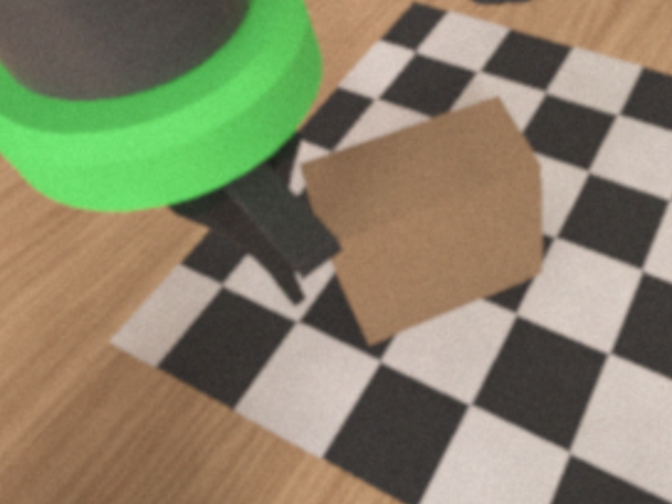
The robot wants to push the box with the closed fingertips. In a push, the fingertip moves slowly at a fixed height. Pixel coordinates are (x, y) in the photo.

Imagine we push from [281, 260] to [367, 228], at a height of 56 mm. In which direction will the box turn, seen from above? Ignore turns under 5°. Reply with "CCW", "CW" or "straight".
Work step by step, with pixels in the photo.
In the photo, it goes mostly right.
The center of mass is at [432, 223]. Projected to the push's height, it's at [428, 205].
The push's line passes through the center of mass.
Pushing right, through the center of mass, slides it with almost no turn.
Answer: straight
